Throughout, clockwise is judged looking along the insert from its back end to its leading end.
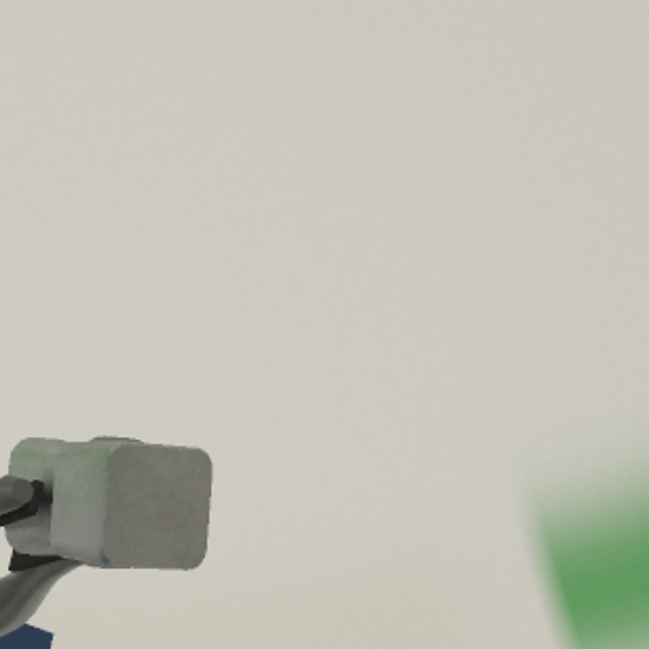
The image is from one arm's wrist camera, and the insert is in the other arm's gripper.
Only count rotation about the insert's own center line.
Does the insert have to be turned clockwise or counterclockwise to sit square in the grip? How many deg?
counterclockwise, 17°
